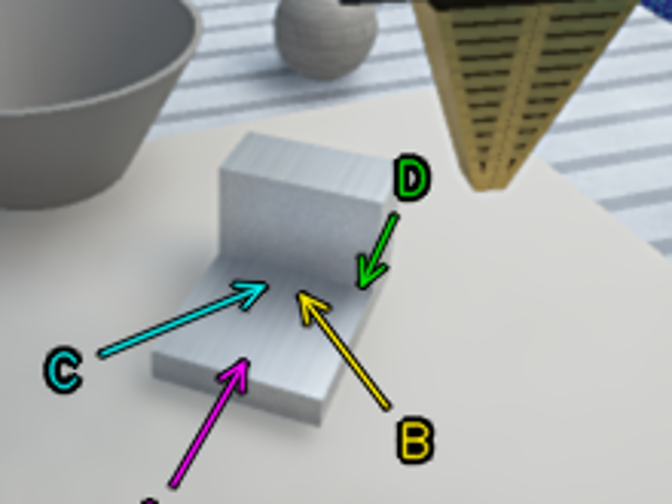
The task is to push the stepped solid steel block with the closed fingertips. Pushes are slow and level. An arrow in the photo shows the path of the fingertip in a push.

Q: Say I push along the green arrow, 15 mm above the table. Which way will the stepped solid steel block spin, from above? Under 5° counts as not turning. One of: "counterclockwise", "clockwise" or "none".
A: clockwise
